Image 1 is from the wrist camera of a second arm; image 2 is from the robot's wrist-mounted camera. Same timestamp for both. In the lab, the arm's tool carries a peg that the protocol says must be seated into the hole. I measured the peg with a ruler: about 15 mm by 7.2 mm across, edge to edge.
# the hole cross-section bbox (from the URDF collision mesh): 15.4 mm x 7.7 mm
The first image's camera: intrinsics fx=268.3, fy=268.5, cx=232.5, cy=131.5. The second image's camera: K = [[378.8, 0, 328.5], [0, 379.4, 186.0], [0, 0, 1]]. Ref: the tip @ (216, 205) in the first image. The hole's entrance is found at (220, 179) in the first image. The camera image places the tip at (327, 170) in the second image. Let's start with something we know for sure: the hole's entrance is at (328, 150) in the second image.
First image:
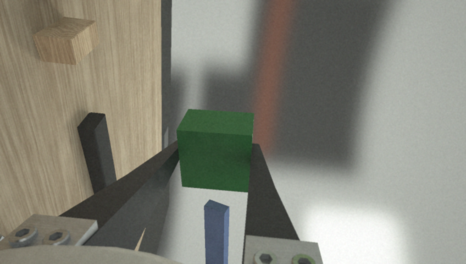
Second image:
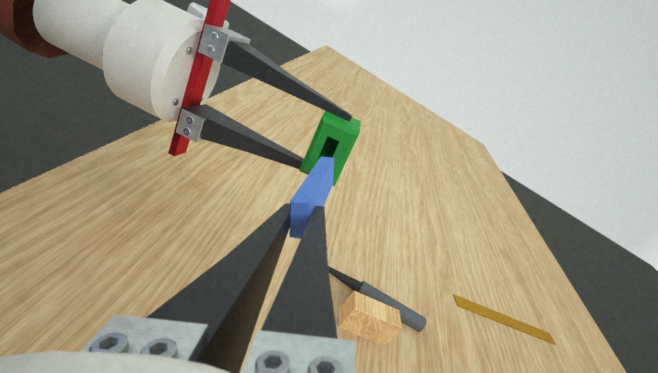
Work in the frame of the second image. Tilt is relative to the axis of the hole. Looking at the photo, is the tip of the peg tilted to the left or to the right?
To the right.

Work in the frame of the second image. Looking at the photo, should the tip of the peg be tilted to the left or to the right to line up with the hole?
To the left.

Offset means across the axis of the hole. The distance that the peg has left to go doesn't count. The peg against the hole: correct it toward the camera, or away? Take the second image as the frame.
toward the camera

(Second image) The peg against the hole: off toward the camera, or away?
away

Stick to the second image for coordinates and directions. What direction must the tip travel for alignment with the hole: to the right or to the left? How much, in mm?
2.9 mm left

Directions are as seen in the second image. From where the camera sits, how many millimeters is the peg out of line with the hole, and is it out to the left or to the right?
2.9 mm, to the right

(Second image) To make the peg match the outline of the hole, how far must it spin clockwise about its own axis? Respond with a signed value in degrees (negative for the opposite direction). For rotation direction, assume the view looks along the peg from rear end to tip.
20

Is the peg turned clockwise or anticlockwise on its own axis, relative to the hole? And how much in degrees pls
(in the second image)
20° anticlockwise
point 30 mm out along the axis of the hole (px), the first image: (221, 215)
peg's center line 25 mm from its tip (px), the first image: (216, 233)
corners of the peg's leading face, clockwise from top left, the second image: (321, 156), (334, 157), (332, 184), (319, 183)
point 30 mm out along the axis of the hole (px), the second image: (322, 165)
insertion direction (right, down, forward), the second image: [0.09, -0.35, 0.93]
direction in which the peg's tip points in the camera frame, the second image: [0.15, -0.32, 0.94]
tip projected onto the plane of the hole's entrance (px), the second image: (331, 157)
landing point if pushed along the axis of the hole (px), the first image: (216, 175)

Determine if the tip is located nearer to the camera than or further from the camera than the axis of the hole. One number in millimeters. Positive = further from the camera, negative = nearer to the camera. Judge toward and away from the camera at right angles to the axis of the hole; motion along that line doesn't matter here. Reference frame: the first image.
3.7

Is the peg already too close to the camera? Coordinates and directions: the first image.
No
